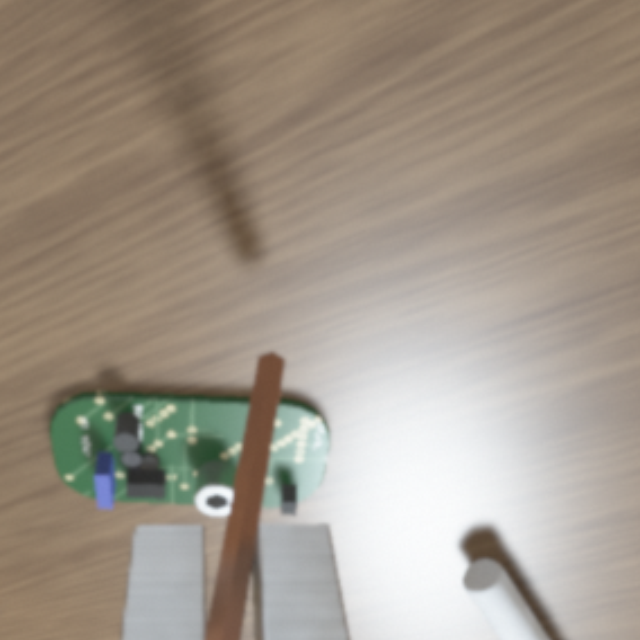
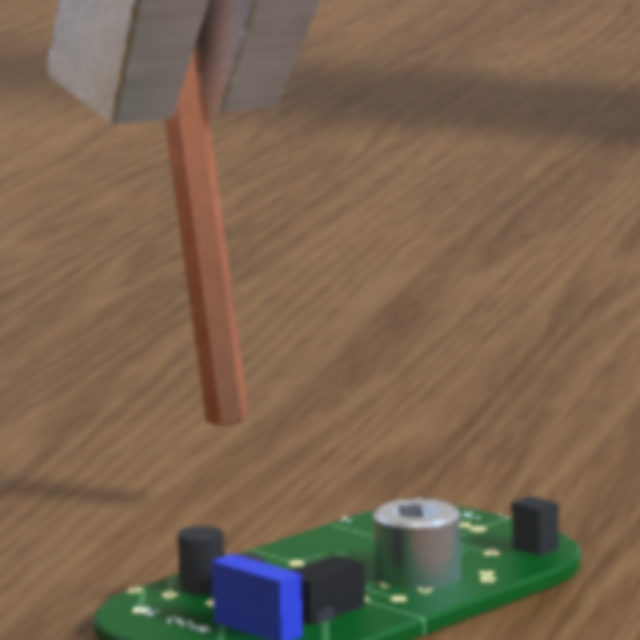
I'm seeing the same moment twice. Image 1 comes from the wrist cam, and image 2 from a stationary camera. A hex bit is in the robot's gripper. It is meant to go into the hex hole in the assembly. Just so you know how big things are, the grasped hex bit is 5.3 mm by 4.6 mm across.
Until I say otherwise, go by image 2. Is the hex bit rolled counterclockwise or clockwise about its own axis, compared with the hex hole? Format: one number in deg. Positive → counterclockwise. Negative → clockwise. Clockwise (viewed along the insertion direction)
0
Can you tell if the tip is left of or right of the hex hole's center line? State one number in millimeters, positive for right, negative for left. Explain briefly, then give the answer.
Tip at [227, 419], hex hole at [416, 510]
Gap along the axis ≈ 1.7 mm
Pushed straight in, it lands at [228, 433]
Its miss has a component of 185.3 px left
Scale that way ≈ 8.76 px/mm
Offset = 185.3 / 8.76 = 21.2 mm
Answer: -21.2
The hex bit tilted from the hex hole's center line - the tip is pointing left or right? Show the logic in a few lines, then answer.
Tip at [227, 419]
30 mm back along its center line: [195, 180]
If it were straight, that would be at [218, 174]
The difference has a component of 22.6 px left
At about 8.5 px/mm, that's 22.6 / 8.5 = 2.7 mm
Its tail end leans asin(2.7 / 30) = 5° that way, so its tip points right
Answer: Right
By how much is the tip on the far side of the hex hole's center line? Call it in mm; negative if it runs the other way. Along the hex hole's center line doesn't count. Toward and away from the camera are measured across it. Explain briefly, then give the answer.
Image 2: tip at [227, 419], hex hole at [416, 510]
Image 1: tip at [271, 362], hex hole at [217, 501]
Let g be the gap along the axis, d the offset away from image 2's camera, and s the offset to the right in image 2
s ≈ -21.1 mm
In image 2 it looks 11.2 mm out along the axis: 0.95 g + 0.3 d + 0.01 s = 11.2
In image 1 it looks 8.4 mm across the axis (right is positive): 0.71 d + 0.7 s = 8.4
Solving: g = 1.7 mm, d = 32.6 mm
Answer: 32.6
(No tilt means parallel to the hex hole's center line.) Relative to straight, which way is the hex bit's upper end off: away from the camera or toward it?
Its upper end is off toward the camera.
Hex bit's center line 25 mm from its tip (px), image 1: [253, 466]
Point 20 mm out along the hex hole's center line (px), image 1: [213, 578]
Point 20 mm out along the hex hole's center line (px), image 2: [411, 332]
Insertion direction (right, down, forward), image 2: [0.05, 0.98, 0.18]
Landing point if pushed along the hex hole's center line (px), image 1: [271, 356]
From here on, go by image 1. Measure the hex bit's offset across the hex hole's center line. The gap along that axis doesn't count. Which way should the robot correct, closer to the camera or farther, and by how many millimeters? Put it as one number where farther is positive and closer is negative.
+37.6 mm
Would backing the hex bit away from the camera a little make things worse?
No
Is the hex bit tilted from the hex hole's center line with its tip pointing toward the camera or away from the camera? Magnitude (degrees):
Away, 1°
